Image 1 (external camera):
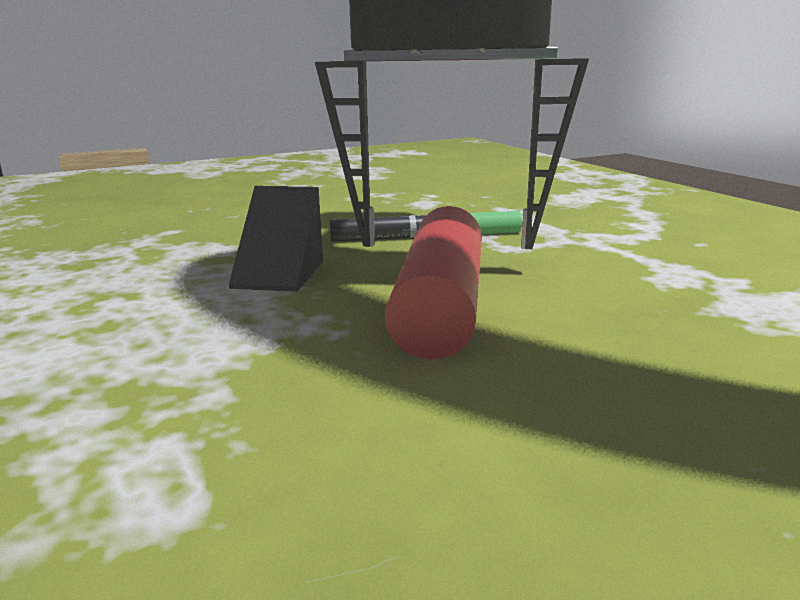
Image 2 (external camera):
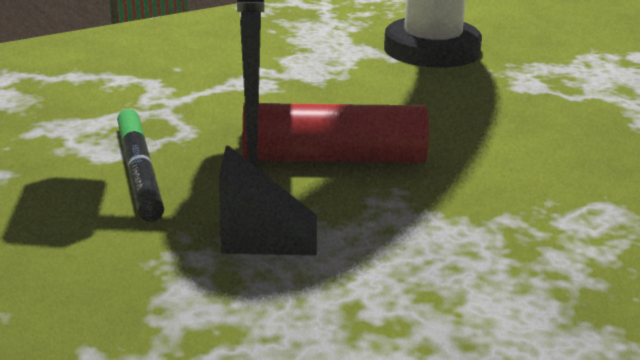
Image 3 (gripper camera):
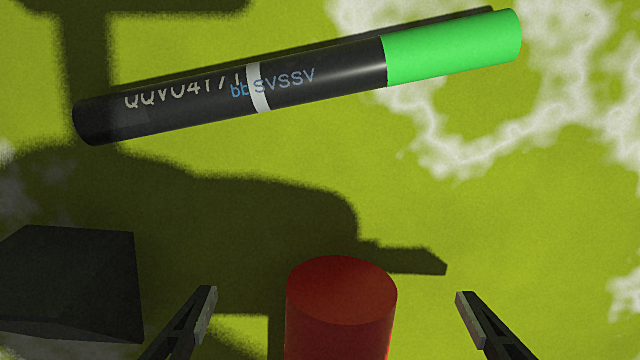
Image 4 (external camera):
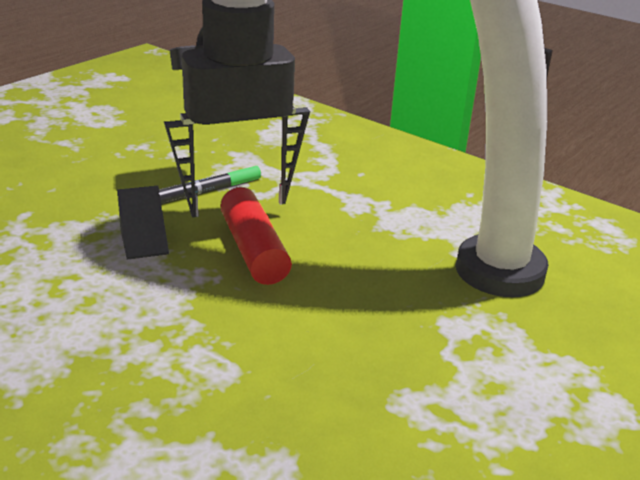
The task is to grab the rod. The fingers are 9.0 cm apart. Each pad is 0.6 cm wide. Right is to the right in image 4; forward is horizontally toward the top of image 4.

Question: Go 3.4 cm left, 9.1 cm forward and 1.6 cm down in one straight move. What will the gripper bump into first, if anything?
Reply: The marker
